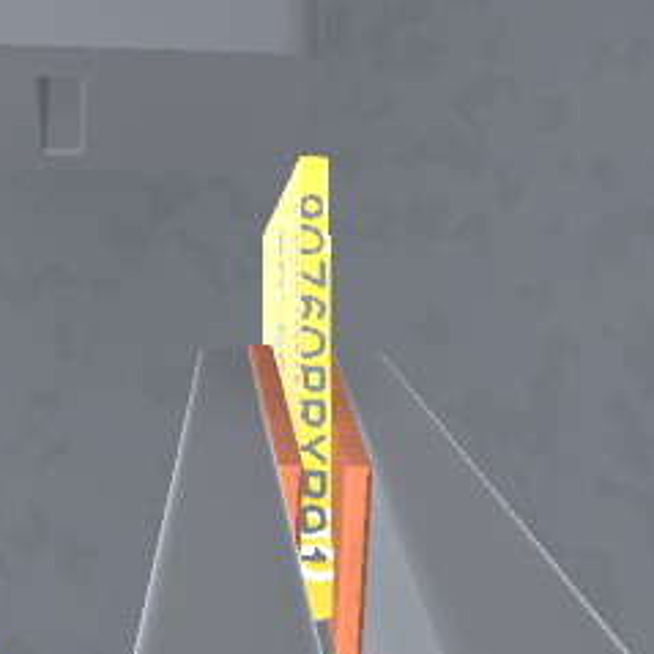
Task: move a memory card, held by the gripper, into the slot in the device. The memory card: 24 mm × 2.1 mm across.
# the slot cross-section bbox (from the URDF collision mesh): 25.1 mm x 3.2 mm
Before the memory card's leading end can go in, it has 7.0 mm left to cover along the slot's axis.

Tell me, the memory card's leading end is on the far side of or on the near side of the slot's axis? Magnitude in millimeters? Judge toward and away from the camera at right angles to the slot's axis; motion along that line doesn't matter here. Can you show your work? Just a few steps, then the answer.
Leading end at [292, 197], slot at [61, 119]
Gap along the axis ≈ 7.0 mm
Pushed straight in, it lands at [291, 116]
Its miss has a component of 7.1 px to the near side
Scale that way ≈ 3.01 px/mm
Offset = 7.1 / 3.01 = 2.4 mm
Answer: Near side, 2.4 mm
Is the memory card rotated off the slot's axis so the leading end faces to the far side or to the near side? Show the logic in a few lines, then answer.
If it were straight, the memory card would be seen about 78° from end-on
It's seen about 74° from end-on
Its rear end leans 78 - 74 = 4° to the near side, so its leading end points to the far side
Answer: Far side
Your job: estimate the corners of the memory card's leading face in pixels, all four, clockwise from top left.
[300, 154], [328, 156], [286, 234], [263, 232]
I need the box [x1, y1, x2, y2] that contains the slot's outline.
[39, 78, 80, 153]
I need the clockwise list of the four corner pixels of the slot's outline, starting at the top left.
[39, 78], [80, 79], [79, 153], [46, 152]
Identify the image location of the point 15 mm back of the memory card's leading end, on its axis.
[292, 383]
